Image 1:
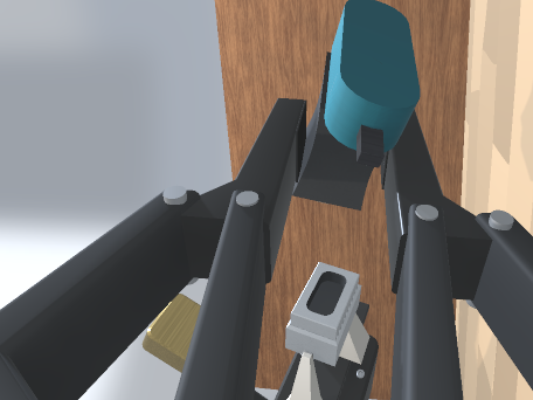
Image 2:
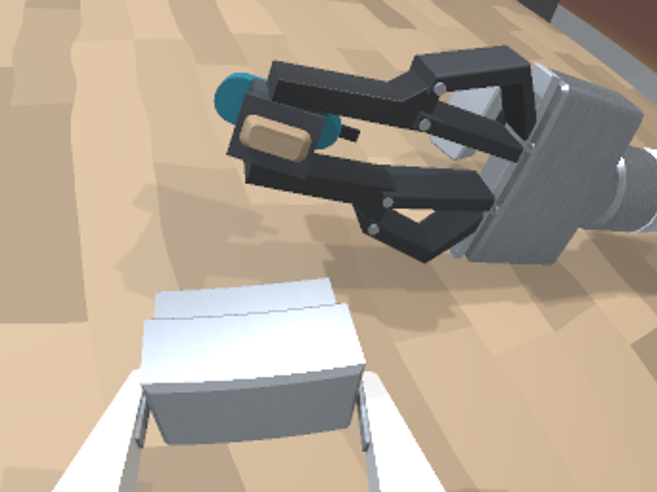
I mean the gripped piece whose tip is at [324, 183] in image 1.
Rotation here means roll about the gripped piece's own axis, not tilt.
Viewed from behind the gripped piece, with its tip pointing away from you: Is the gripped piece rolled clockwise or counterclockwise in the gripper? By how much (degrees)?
counterclockwise, 1 degree
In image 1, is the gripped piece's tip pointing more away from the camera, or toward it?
away
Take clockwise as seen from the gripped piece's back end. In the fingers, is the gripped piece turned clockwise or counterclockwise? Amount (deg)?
counterclockwise, 1 degree
